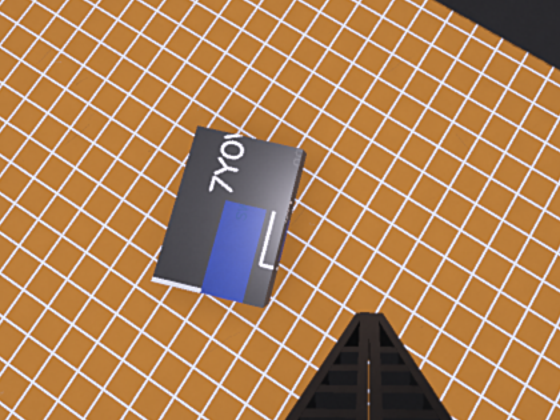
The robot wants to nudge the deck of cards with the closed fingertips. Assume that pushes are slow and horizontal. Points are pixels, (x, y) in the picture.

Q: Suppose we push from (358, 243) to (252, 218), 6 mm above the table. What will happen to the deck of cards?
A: It slides along with almost no turn.

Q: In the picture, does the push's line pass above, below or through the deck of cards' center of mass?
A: Through it
